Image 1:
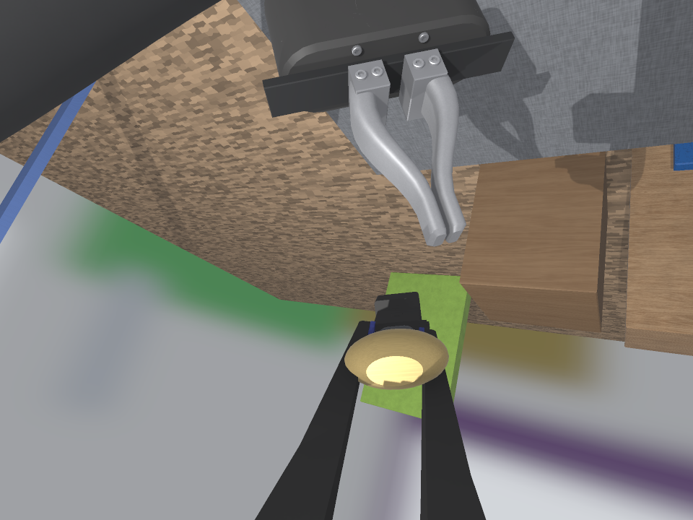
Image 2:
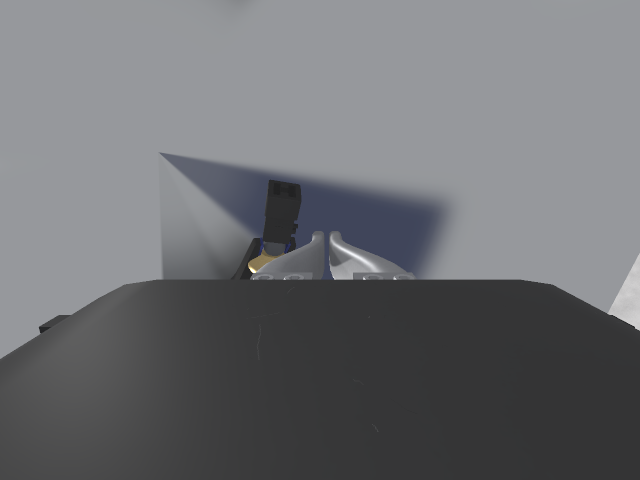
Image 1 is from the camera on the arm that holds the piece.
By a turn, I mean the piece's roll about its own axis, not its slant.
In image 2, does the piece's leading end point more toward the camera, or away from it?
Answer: Toward
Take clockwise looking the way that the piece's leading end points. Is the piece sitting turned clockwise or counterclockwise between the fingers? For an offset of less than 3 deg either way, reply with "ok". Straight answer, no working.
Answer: Counterclockwise
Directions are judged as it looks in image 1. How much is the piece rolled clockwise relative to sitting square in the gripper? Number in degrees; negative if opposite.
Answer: -13
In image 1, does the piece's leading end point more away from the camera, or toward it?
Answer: Away
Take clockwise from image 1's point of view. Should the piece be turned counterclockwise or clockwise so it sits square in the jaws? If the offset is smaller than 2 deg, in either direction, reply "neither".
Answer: Clockwise
